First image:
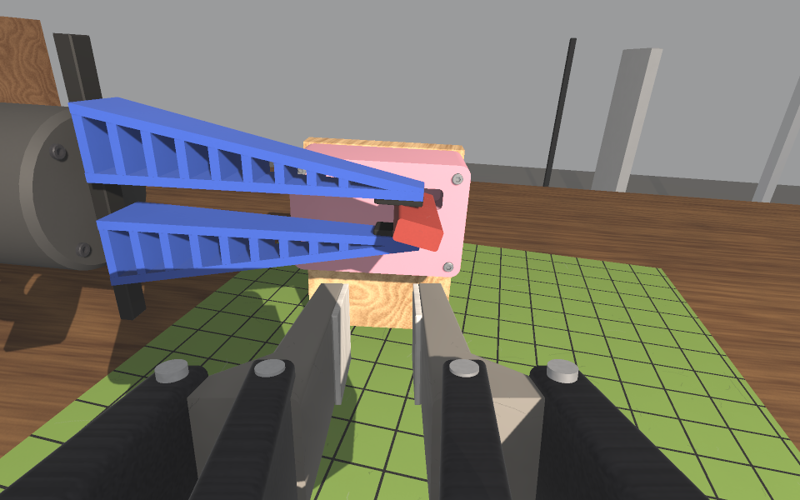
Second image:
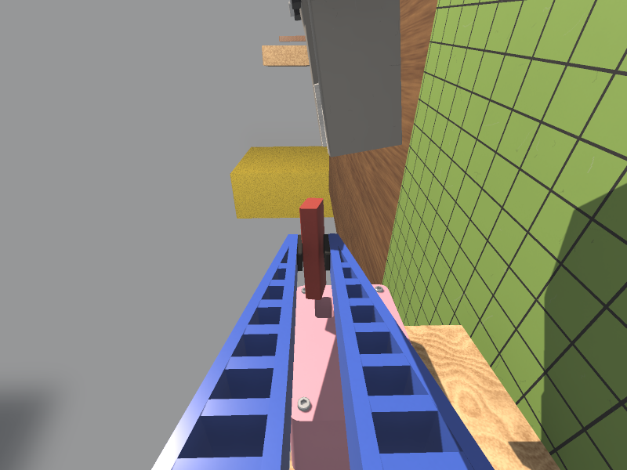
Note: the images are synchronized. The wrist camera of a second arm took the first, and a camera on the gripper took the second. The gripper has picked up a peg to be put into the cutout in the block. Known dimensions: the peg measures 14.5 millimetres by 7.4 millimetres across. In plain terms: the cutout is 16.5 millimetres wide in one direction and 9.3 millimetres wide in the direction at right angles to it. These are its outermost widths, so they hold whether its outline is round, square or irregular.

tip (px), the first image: (413, 198)
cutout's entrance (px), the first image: (423, 198)
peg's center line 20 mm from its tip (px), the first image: (415, 213)
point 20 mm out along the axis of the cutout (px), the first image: (425, 213)
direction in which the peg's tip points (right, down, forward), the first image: [0.00, -0.36, 0.93]
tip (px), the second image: (316, 290)
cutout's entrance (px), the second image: (323, 307)
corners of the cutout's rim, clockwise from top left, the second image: (314, 297), (331, 296), (334, 317), (315, 318)
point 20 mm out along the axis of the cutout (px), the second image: (324, 274)
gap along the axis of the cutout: 13.9 mm
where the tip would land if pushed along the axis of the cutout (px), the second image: (316, 313)
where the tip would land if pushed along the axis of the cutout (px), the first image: (413, 189)
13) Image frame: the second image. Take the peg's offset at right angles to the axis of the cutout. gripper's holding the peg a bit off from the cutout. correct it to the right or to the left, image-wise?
to the right
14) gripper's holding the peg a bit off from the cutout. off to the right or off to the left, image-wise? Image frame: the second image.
to the left
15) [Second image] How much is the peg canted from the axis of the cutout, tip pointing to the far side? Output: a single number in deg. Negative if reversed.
-1
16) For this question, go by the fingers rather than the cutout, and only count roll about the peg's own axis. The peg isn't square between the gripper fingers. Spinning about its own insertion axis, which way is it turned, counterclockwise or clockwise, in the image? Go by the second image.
clockwise
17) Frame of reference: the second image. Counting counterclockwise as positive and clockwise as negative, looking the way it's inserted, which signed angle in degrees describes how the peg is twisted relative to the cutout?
-14°
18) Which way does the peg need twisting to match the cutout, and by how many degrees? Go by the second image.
Counterclockwise, 14°
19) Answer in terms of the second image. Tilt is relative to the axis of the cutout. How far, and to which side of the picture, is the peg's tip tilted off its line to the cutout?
2° to the right
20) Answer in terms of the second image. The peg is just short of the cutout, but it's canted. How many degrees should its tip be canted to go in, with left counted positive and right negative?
+2°
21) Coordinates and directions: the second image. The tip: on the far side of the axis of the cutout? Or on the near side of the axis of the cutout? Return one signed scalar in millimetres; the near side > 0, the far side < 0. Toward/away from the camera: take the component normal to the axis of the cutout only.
4.8
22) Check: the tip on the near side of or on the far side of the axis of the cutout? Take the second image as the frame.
near side
